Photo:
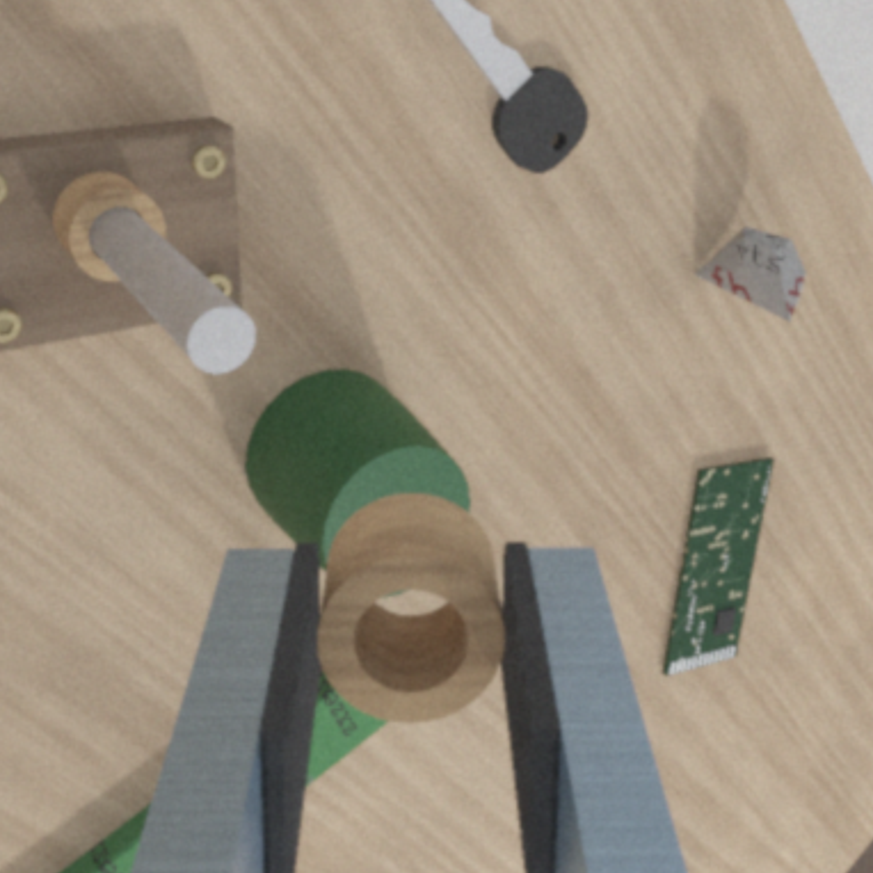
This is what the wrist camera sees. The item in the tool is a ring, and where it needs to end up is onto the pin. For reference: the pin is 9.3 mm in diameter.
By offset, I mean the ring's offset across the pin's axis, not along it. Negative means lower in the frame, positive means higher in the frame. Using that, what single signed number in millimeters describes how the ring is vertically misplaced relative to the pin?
-3 mm

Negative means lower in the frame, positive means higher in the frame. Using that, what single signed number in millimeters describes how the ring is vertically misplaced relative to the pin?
-3 mm

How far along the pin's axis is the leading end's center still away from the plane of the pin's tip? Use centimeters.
5.5 cm

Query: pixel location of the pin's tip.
[222, 340]

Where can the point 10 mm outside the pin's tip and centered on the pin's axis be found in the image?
[249, 367]

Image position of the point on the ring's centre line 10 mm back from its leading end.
[411, 627]

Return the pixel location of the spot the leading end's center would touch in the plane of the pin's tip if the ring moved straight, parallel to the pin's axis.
[217, 362]

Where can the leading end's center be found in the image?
[411, 569]

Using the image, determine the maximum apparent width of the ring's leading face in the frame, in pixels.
168 px

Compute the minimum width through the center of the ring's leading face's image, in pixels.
151 px

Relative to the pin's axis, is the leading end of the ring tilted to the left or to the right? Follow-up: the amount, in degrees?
right, 28°
